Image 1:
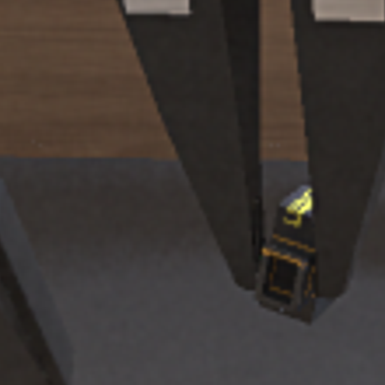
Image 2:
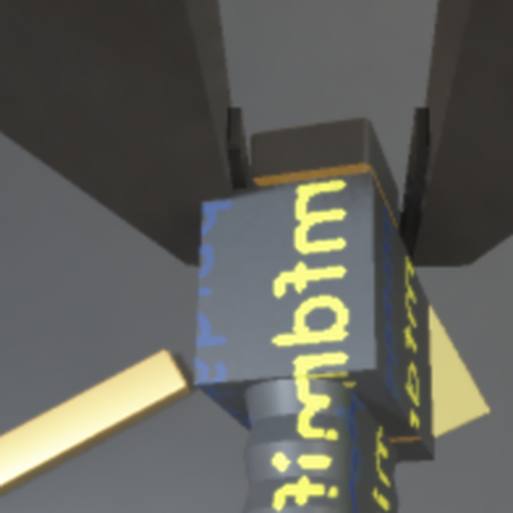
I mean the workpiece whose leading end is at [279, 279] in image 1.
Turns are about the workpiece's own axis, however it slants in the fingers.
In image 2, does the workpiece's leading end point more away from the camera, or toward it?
Away

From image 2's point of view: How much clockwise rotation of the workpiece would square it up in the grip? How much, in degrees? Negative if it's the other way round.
15

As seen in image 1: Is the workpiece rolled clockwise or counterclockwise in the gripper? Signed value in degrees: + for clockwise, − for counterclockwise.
15

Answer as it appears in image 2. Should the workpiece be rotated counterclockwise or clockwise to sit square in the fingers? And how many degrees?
Clockwise, 15°

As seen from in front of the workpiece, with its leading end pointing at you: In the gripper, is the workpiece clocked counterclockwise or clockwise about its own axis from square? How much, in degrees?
Clockwise, 15°

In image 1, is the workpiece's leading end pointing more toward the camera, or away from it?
Toward
